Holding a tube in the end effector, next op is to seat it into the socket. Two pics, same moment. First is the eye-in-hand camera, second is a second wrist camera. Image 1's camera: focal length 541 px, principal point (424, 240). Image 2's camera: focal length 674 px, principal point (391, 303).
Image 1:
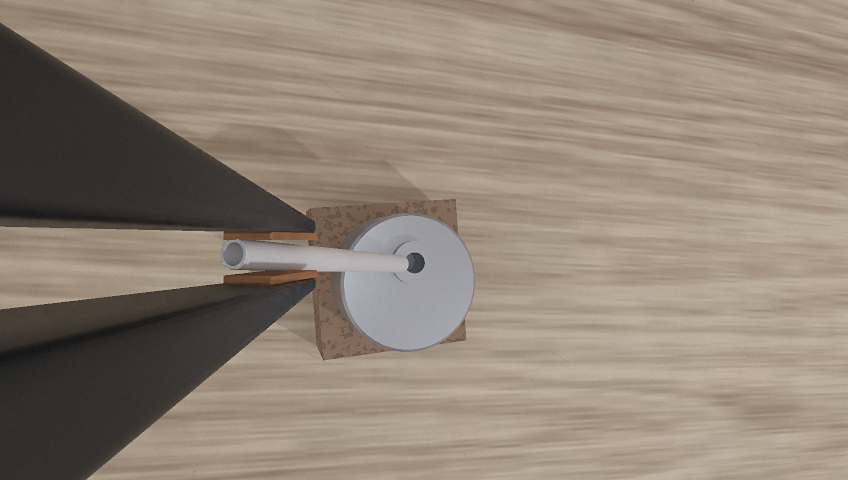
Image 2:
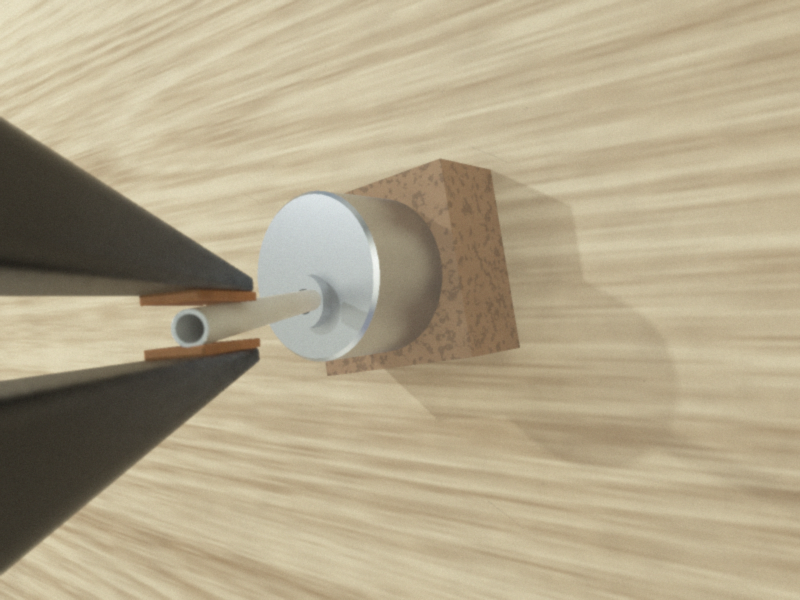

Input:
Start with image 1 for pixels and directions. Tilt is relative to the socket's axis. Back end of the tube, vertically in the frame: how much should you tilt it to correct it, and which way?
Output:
4°, down
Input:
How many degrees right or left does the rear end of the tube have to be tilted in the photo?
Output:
34° right.
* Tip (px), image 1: (400, 263)
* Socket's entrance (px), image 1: (414, 262)
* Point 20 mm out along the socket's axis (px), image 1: (427, 264)
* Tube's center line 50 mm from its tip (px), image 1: (350, 260)
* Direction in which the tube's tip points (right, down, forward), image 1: [0.31, 0.06, 0.95]
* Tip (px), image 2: (310, 299)
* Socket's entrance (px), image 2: (303, 301)
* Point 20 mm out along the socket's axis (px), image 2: (261, 304)
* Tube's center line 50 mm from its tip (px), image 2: (275, 308)
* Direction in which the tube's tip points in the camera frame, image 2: [0.08, -0.05, 1.00]
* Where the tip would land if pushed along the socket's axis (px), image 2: (318, 299)
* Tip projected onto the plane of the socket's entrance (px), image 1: (398, 263)
